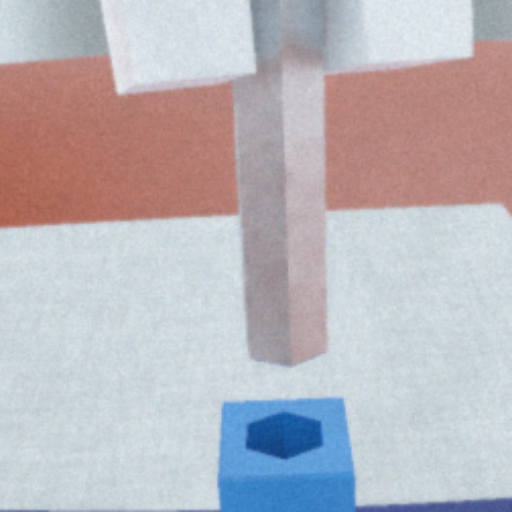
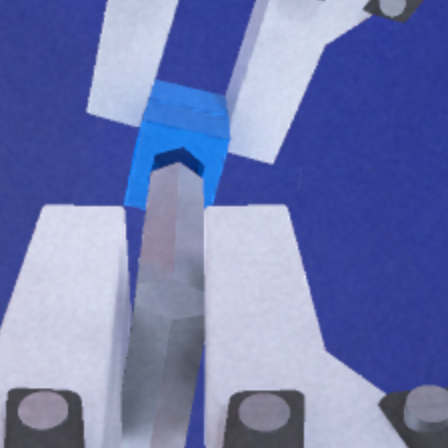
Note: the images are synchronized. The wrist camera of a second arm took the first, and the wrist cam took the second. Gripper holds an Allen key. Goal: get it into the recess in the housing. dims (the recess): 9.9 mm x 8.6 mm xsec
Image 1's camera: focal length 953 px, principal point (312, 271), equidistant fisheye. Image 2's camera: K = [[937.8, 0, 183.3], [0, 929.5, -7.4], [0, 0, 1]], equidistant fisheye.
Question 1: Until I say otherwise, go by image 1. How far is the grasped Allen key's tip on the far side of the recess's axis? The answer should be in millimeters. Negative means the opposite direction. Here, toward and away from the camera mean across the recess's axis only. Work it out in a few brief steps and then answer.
Image 1: tip at (286, 348), recess at (284, 434)
Image 2: tip at (175, 188), recess at (176, 173)
Let g be the gap along the axis, d the offset away from image 1's camera, and s the offset to the right in image 1
s ≈ 0.6 mm
In image 1 it looks 9.0 mm out along the axis: 0.83 g + 0.56 d = 9.0
In image 2 it looks 2.3 mm out along the axis: 0.36 g + 0.92 d - 0.18 s = 2.3
Solving: g = 12.3 mm, d = -2.2 mm
Final answer: -2.2

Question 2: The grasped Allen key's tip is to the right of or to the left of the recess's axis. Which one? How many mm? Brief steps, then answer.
Tip at (286, 348), recess at (284, 434)
Gap along the axis ≈ 12.4 mm
Pushed straight in, it lands at (289, 445)
Its miss has a component of 5.1 px to the right
Scale that way ≈ 8.96 px/mm
Offset = 5.1 / 8.96 = 0.6 mm
Final answer: Right, 0.6 mm

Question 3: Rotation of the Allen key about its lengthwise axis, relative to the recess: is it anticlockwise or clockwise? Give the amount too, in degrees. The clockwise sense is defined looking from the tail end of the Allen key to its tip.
Anticlockwise, 5 degrees
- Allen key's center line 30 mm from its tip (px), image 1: (276, 62)
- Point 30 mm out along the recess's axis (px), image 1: (274, 180)
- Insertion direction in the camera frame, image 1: [0.02, 0.91, 0.41]
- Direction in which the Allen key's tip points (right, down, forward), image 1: [0.02, 0.91, 0.41]
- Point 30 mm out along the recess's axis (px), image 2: (172, 250)
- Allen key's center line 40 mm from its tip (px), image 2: (167, 316)
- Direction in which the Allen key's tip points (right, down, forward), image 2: [0.01, -0.18, 0.98]
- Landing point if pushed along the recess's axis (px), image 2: (176, 160)
